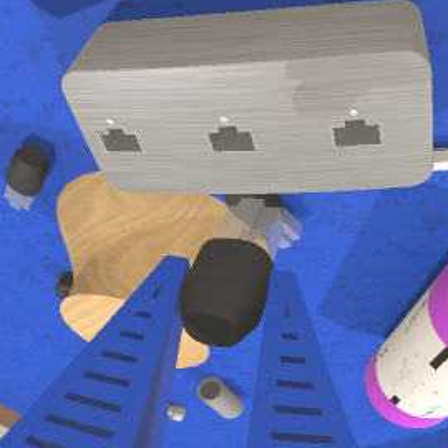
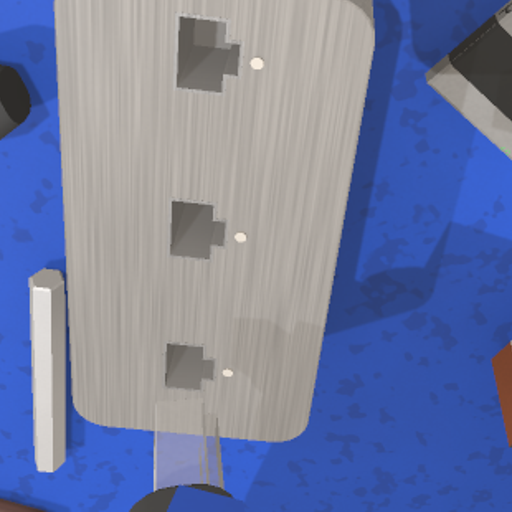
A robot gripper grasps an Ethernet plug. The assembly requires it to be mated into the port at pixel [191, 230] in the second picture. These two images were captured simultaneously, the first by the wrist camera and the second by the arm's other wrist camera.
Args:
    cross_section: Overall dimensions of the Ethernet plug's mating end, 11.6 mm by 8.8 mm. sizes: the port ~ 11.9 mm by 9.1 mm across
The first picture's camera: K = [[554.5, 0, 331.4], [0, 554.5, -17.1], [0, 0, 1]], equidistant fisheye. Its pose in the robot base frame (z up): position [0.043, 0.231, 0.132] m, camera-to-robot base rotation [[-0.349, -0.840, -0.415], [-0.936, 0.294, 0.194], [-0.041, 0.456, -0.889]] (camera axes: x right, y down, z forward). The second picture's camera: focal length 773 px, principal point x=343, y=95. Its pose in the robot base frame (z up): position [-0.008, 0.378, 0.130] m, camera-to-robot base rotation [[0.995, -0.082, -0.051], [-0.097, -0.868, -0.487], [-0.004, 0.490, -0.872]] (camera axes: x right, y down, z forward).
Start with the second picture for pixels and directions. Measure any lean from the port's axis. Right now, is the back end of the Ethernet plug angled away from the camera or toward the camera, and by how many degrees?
Toward the camera, 6 degrees
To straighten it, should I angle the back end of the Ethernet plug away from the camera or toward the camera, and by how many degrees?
Away from the camera, 6 degrees
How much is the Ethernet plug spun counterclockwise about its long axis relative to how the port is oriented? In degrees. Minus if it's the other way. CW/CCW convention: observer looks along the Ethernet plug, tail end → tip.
0
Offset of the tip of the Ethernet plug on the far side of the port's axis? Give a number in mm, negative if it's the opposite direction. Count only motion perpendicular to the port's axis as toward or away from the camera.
11.5
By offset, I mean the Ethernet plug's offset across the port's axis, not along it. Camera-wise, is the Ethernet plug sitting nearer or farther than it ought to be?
farther
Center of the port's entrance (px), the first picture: x=231, y=141
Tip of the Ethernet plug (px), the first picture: x=257, y=217
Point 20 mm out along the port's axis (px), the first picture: x=217, y=197
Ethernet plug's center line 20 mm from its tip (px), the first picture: x=231, y=279
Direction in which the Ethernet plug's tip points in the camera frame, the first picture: [0.14, -0.26, 0.95]
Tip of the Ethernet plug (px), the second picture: x=177, y=427
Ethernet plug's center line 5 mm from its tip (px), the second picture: x=178, y=456
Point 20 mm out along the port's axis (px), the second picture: x=167, y=317
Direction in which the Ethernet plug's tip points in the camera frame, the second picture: [-0.22, -0.44, 0.87]
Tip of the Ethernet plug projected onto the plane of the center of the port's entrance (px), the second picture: x=209, y=285
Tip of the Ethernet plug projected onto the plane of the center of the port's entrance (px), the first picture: x=273, y=130
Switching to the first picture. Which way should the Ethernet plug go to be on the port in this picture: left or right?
left
